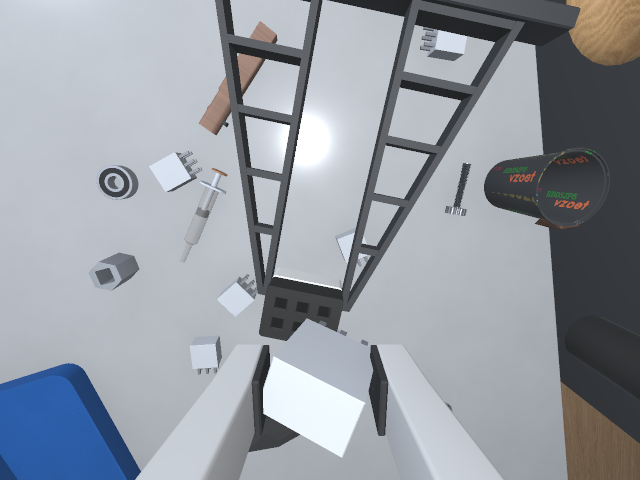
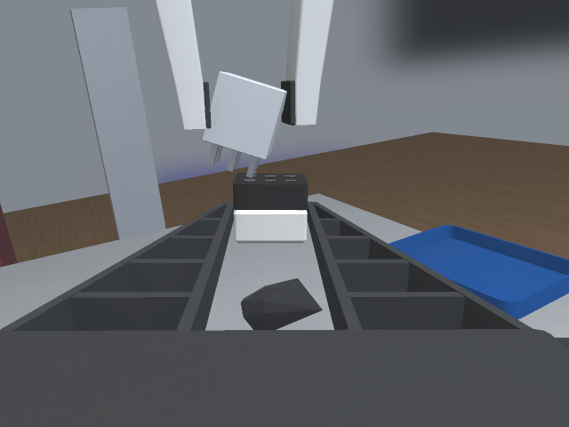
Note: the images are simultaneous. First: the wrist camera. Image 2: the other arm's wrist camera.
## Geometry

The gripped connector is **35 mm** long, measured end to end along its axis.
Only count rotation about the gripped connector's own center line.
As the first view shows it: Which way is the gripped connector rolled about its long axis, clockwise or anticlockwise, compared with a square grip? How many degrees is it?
clockwise, 19 degrees

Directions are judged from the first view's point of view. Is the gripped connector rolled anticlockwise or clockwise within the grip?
clockwise

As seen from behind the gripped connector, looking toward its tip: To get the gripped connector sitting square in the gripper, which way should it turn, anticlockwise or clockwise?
anticlockwise

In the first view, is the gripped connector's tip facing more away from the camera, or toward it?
away

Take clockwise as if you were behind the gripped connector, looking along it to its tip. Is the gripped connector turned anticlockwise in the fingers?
no
